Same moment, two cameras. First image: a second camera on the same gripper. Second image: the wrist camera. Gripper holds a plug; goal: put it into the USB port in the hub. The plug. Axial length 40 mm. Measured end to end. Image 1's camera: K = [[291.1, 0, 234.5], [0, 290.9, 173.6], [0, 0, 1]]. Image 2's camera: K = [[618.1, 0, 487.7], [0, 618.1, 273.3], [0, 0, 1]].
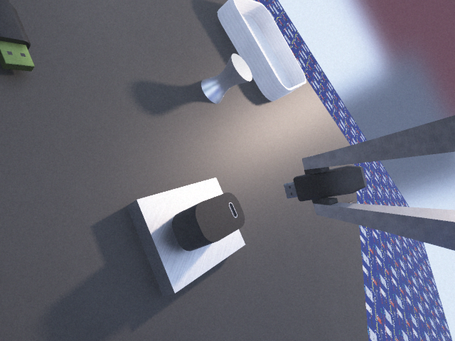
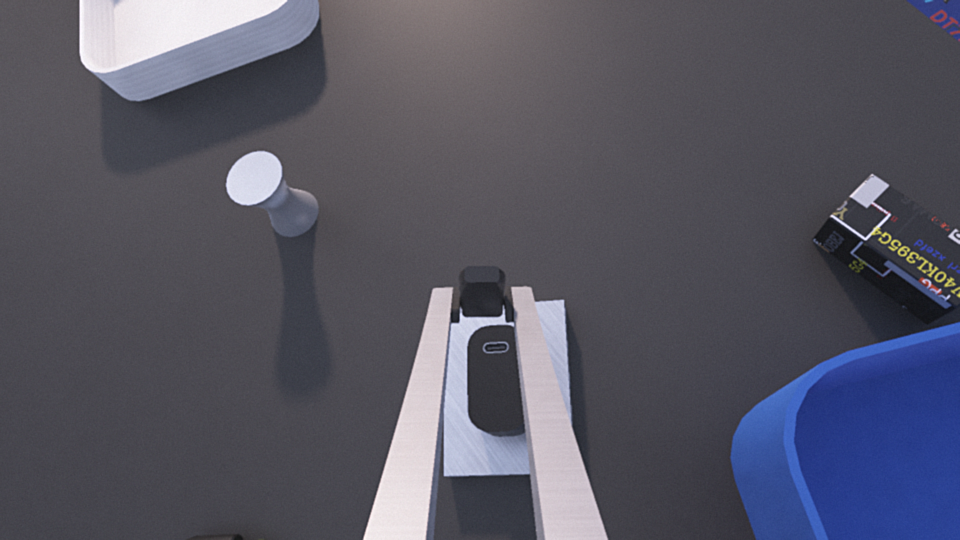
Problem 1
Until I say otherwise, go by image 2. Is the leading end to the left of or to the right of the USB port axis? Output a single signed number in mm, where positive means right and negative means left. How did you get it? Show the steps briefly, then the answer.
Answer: Leading end at (482, 314), USB port at (495, 347)
Gap along the axis ≈ 35.5 mm
Pushed straight in, it lands at (500, 339)
Its miss has a component of 5.2 px right
Scale that way ≈ 2.58 px/mm
Offset = 5.2 / 2.58 = 2.0 mm
Final answer: +2.0
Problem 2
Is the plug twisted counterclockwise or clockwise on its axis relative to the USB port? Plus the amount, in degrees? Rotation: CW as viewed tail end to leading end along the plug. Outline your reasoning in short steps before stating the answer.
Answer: Across its leading end, its midline runs from (469, 314) to (494, 313)
Matched to the USB port, that would run from (469, 314) to (494, 313)
So it's rolled about 0°
Final answer: 0°
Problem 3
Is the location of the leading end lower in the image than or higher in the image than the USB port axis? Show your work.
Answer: Leading end at (482, 314), USB port at (495, 347)
Gap along the axis ≈ 35.5 mm
Pushed straight in, it lands at (500, 339)
Its miss has a component of 7.9 px toward the top of the picture
Scale that way ≈ 2.57 px/mm
Offset = 7.9 / 2.57 = 3.1 mm
Final answer: Higher
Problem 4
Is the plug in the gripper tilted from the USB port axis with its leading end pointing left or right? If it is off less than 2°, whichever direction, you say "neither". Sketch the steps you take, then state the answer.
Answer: Leading end at (482, 314)
30 mm back along its center line: (482, 285)
If it were straight, that would be at (461, 285)
The difference has a component of 20.3 px right
At about 3.45 px/mm, that's 20.3 / 3.45 = 5.9 mm
Its tail end leans asin(5.9 / 30) = 11° that way, so its leading end points left
Final answer: Left
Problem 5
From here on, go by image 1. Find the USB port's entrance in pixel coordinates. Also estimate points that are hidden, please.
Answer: (233, 210)
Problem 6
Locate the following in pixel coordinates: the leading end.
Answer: (286, 191)
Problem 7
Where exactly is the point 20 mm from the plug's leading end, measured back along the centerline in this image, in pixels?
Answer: (321, 184)
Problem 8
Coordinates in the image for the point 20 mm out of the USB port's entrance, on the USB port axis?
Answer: (259, 198)
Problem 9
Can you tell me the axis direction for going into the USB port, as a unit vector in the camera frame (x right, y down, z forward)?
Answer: [-0.73, 0.39, 0.56]
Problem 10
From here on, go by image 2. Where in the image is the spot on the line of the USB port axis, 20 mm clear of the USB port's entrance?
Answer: (485, 334)
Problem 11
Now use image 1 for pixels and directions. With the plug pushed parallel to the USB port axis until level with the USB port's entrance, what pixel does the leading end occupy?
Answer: (237, 211)
